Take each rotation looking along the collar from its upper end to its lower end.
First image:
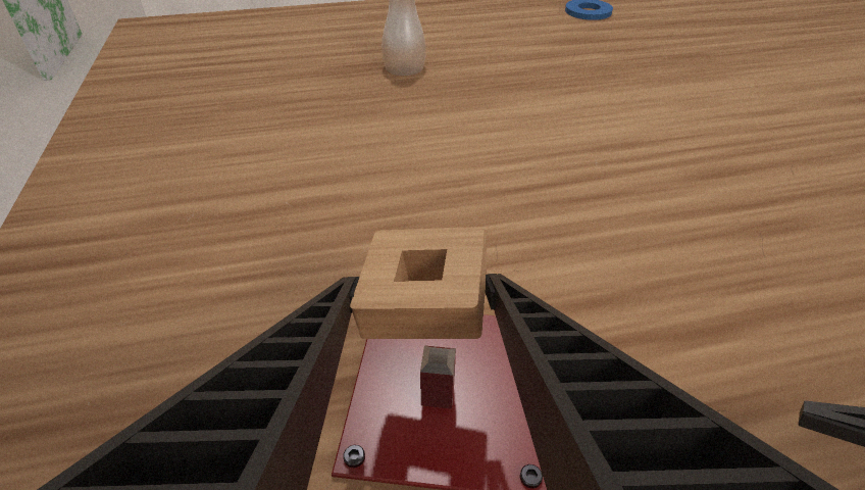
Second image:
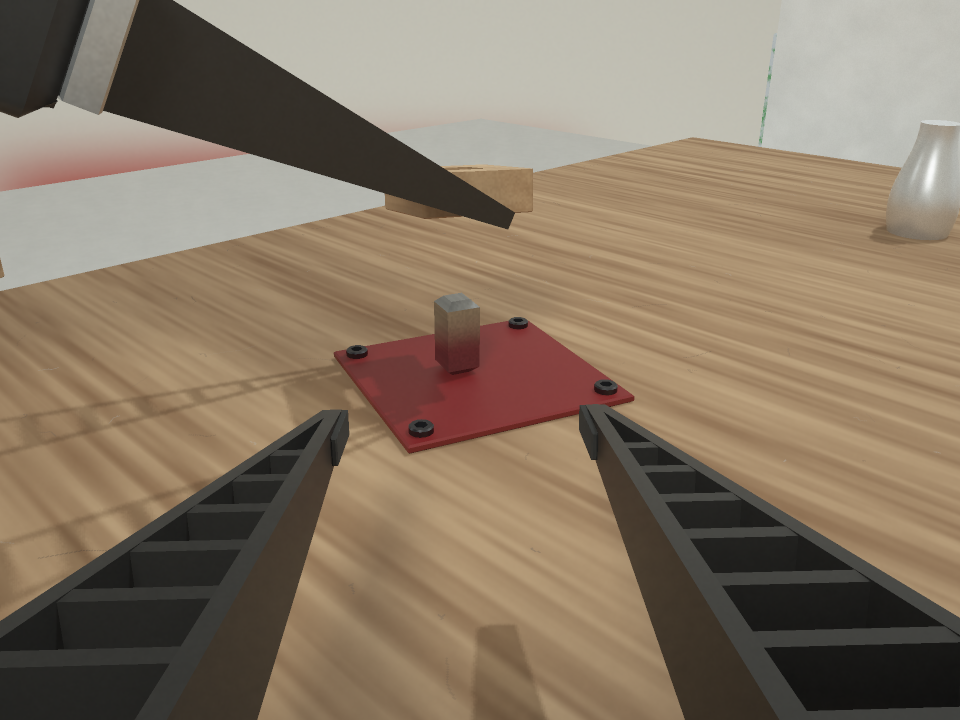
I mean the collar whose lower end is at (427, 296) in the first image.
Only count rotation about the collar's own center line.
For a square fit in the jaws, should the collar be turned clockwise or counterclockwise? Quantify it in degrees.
counterclockwise, 9.0 degrees
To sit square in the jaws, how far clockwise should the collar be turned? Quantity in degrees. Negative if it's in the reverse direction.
-9.0
